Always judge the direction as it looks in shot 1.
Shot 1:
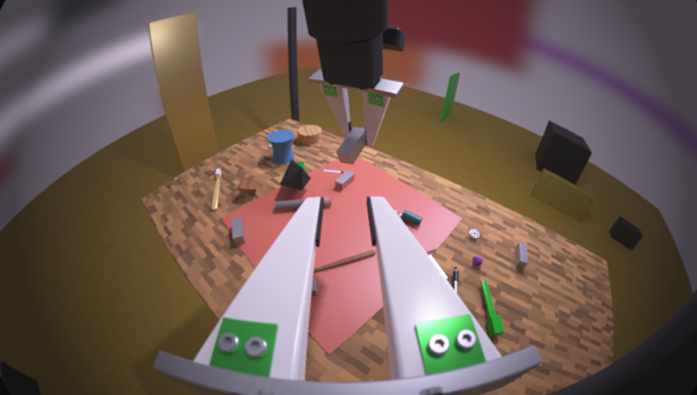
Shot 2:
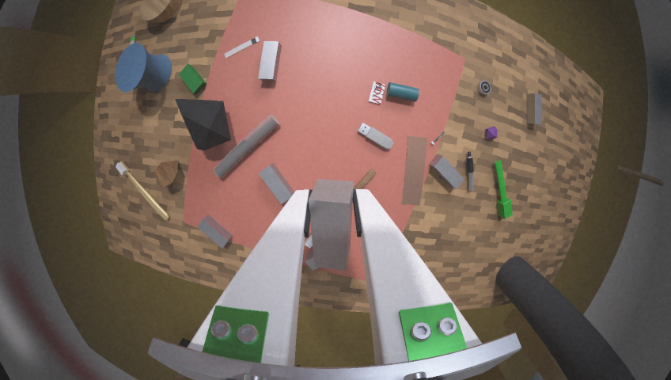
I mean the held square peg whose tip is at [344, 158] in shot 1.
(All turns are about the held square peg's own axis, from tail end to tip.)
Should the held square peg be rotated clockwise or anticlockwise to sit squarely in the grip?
clockwise

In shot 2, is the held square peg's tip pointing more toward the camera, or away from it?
away
